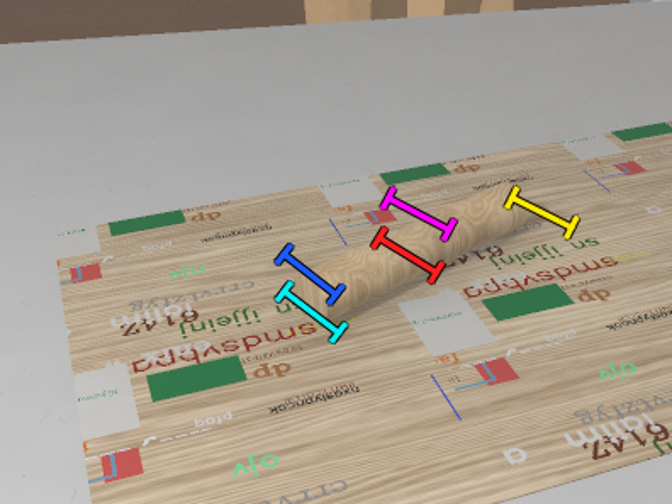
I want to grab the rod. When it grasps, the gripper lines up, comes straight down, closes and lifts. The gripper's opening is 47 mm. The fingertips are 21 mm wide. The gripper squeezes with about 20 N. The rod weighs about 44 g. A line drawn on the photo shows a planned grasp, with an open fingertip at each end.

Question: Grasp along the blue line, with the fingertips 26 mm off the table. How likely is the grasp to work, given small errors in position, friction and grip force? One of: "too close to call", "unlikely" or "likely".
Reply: unlikely
